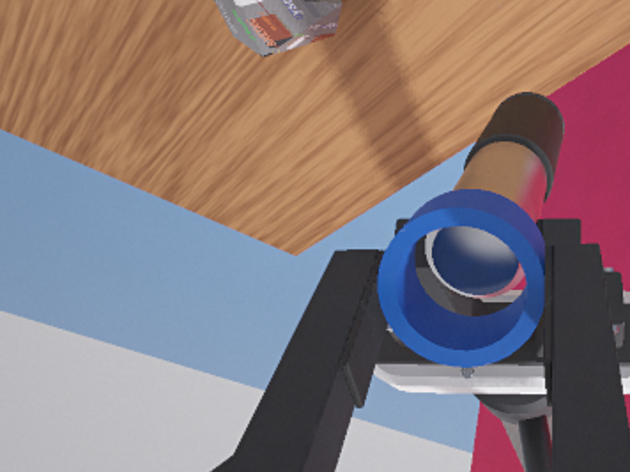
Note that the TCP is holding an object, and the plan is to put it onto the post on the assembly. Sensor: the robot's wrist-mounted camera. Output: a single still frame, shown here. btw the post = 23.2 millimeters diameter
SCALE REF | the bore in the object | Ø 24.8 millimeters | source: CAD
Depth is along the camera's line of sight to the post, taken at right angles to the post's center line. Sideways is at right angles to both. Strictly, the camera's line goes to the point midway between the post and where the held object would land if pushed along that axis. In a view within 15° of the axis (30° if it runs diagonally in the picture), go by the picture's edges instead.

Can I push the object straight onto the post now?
No. Tilt the object's rear end 9.4° further from the camera, pivoting on its leading end. Then slide it straight on.
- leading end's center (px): (472, 261)
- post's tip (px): (475, 256)
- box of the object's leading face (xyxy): [398, 188, 547, 331]
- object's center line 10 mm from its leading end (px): (464, 279)
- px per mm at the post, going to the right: 4.6
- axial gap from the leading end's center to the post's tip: 2.7 mm
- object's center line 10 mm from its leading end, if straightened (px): (461, 286)
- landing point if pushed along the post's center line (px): (475, 255)
